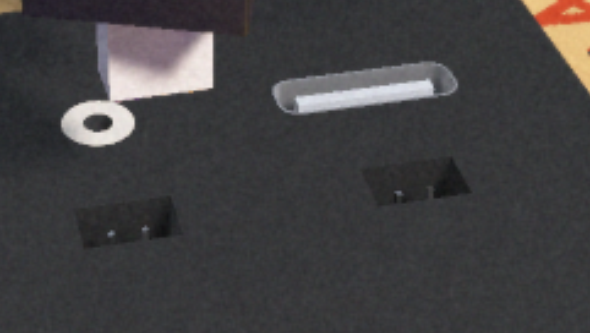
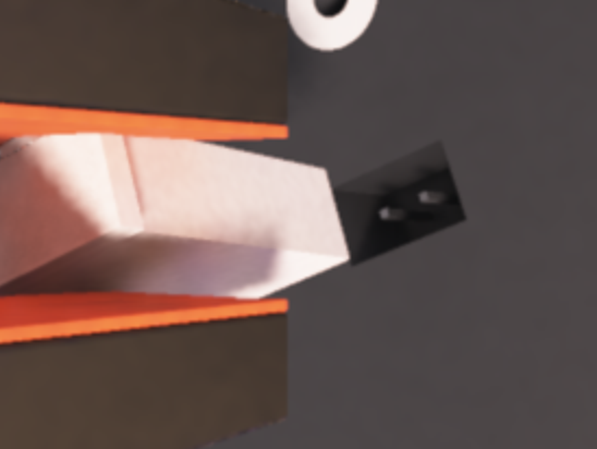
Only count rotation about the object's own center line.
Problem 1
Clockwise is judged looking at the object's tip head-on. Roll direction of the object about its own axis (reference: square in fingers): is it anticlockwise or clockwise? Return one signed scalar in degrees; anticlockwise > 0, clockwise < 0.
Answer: -22
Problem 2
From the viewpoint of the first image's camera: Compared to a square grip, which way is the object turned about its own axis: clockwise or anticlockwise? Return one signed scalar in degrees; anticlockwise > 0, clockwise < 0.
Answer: 22
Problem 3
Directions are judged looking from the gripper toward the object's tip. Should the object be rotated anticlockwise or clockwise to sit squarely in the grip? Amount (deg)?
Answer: clockwise, 22°
